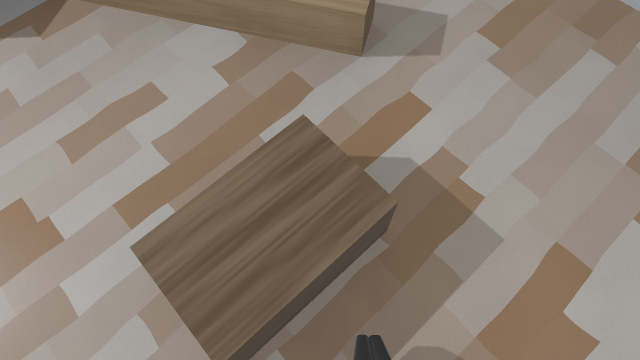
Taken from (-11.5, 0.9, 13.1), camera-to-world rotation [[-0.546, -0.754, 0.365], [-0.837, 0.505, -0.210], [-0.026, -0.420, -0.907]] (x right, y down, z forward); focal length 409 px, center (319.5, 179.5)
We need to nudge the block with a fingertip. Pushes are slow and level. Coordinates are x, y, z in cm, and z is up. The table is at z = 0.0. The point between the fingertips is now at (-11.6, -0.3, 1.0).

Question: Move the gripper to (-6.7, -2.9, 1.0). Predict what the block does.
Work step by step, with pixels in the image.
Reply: The push goes from (368, 347) to (344, 166).
In the image, it goes mostly up.
The center of mass is at (272, 238).
The push's line passes right of the center of mass.
Pushing up, right of the center of mass, turns it counterclockwise.
Answer: It slides, and turns counterclockwise by about 30° (seen from above).
